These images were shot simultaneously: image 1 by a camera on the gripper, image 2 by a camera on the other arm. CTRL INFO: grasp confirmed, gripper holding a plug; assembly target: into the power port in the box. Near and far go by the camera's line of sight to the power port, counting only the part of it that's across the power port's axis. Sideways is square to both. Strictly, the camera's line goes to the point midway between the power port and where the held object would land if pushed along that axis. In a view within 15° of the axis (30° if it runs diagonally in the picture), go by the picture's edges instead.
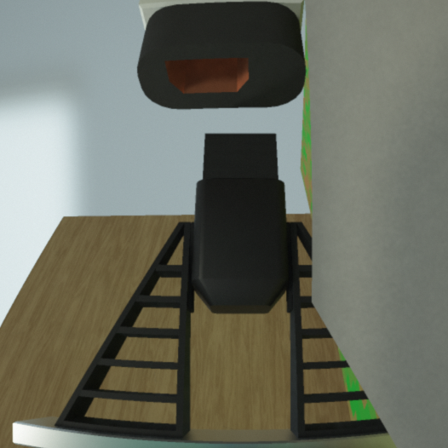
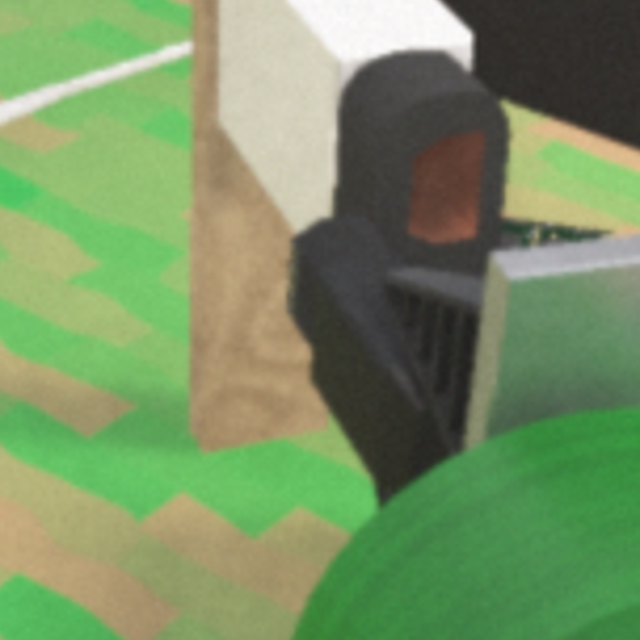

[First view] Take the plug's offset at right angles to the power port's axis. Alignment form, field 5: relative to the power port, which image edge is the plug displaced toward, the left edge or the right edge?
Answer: Right edge

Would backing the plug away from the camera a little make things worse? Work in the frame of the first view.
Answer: Yes

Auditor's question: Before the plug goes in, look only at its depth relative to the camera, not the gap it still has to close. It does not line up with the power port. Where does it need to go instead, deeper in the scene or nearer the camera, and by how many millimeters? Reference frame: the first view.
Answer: Nearer the camera, 24.5 mm

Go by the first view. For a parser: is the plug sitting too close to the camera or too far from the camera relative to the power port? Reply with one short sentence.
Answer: It is too far from the camera.
